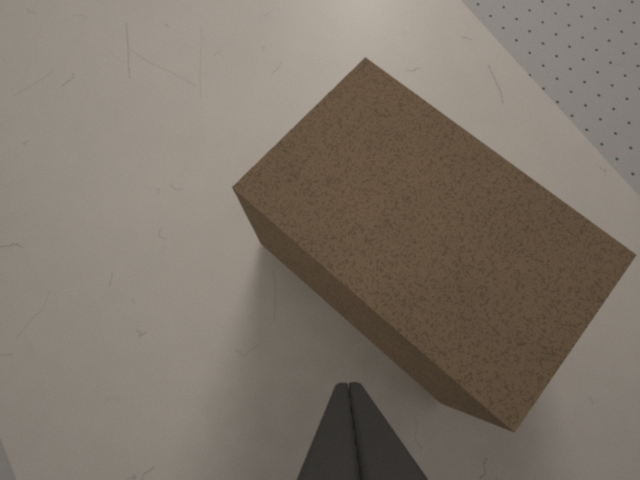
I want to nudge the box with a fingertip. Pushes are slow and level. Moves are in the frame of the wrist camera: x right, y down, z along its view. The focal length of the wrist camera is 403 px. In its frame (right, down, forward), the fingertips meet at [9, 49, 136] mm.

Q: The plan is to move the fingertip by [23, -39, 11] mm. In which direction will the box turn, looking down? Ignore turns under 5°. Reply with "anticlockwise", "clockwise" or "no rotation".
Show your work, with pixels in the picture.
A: The push goes from [347, 386] to [407, 266].
In the picture, it goes mostly up.
The center of mass is at [406, 248]. Projected to the push's height, it's at [422, 229].
The push's line passes through the center of mass.
Pushing up, through the center of mass, slides it with almost no turn.
Answer: no rotation
